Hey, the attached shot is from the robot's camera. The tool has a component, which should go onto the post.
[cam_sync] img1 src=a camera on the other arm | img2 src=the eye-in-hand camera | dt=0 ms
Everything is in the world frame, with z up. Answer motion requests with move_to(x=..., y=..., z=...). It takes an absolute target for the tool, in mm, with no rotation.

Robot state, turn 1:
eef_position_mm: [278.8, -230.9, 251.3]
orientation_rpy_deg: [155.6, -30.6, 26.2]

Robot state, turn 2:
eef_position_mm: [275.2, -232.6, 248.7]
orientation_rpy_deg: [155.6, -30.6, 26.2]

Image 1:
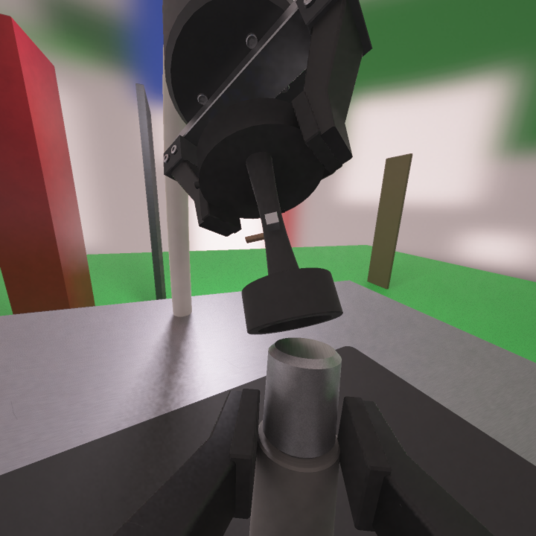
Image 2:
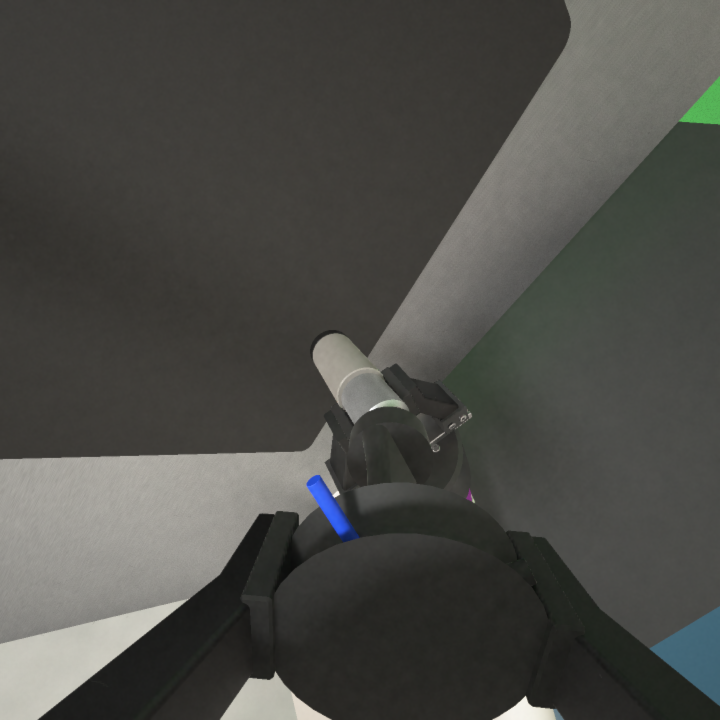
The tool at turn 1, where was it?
[278.8, -230.9, 251.3]
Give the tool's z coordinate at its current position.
248.7
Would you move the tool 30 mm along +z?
move_to(x=275.2, y=-232.6, z=278.7)
